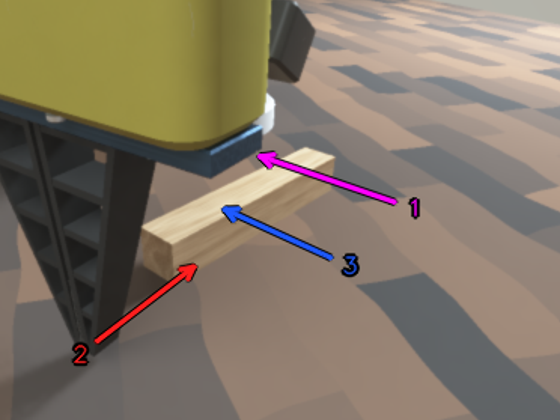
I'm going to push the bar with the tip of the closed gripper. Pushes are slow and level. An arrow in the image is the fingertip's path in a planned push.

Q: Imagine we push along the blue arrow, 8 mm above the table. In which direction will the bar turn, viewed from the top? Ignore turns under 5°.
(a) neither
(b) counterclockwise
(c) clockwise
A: c
